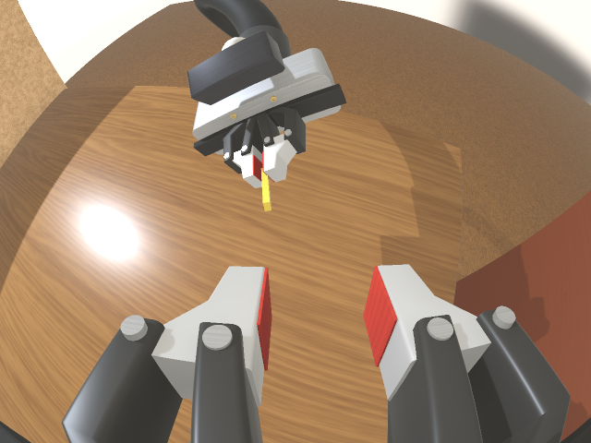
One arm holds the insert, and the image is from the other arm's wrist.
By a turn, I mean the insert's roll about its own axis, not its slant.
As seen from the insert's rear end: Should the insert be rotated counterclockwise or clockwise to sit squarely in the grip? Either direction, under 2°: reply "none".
Clockwise
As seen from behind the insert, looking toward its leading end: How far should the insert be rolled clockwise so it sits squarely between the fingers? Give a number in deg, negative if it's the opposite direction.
+21
